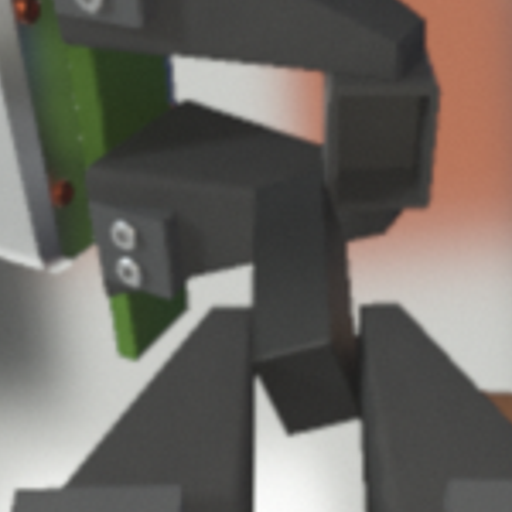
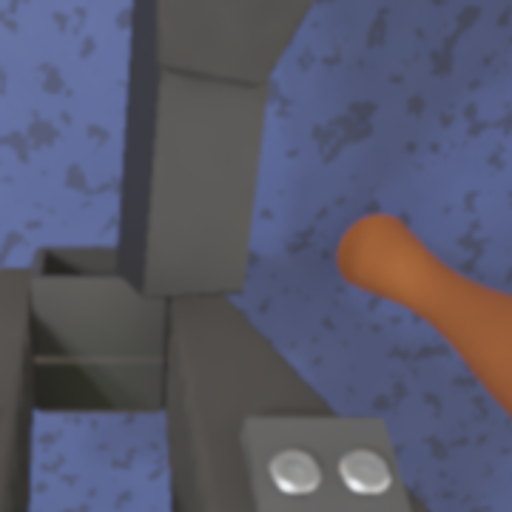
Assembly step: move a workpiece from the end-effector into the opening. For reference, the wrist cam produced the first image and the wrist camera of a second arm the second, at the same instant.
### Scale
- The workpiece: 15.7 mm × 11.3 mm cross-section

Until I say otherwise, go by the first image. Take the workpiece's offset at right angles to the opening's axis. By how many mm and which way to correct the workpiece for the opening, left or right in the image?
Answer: 14.1 mm right

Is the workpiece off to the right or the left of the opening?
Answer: It's off to the left.

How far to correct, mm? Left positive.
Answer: -14.1 mm

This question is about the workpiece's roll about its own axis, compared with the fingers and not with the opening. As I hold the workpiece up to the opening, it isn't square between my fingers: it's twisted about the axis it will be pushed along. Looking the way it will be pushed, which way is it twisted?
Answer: Counterclockwise

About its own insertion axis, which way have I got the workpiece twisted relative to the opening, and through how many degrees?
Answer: Counterclockwise, through 18.2 degrees.

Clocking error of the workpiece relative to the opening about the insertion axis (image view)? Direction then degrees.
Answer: CCW 18.2 deg

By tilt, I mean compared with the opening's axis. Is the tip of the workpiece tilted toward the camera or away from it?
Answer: toward

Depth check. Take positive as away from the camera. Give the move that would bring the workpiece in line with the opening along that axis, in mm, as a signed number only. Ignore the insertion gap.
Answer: -9.8

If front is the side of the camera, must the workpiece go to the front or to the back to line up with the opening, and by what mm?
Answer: To the front, 9.8 mm.
